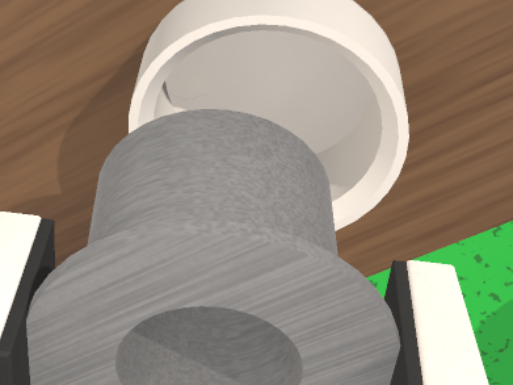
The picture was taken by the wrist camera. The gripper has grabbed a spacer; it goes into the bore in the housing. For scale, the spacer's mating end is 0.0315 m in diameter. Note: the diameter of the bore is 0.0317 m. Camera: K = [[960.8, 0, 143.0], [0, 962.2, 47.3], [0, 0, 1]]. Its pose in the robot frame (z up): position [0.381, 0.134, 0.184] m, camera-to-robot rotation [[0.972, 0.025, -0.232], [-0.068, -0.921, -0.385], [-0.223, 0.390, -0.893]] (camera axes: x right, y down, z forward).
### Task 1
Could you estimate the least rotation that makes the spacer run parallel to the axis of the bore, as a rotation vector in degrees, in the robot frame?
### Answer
[-4, -3, 0]
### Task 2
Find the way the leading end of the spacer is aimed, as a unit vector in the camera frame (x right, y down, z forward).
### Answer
[0.08, -0.57, 0.82]
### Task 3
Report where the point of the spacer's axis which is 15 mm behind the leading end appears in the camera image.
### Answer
(210, 286)
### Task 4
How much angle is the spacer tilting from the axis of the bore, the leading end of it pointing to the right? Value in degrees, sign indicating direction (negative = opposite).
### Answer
-3
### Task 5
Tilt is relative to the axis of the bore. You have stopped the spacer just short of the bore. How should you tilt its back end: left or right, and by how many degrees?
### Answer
Left, 3°
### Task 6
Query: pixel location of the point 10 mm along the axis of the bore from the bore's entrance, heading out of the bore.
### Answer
(263, 182)
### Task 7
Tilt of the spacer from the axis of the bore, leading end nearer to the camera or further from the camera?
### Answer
Nearer
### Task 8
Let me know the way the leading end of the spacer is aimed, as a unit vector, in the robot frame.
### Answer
[-0.13, 0.21, -0.97]
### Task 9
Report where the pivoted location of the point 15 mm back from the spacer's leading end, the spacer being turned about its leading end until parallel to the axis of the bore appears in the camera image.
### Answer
(203, 279)
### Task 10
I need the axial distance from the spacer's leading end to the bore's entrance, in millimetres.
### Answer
8.0
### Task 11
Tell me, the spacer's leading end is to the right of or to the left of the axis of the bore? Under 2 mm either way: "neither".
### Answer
Left
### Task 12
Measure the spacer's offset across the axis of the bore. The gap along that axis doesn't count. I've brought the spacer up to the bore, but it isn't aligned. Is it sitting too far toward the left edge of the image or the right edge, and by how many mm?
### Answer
The left edge, 6.4 mm
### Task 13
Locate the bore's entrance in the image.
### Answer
(265, 137)
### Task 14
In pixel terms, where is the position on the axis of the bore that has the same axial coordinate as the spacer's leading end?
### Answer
(263, 173)
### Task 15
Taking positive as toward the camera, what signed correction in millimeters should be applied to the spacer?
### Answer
+5.4 mm
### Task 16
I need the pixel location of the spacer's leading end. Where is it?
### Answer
(212, 200)
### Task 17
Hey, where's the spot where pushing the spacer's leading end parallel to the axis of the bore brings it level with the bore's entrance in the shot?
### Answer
(216, 164)
